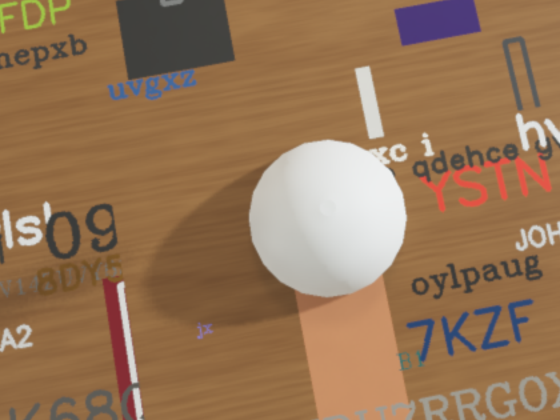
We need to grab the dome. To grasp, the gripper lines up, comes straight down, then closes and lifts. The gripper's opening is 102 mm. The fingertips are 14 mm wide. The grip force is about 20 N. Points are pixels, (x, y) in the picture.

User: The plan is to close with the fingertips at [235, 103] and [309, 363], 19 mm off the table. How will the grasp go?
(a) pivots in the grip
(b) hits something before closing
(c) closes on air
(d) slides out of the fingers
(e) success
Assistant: d
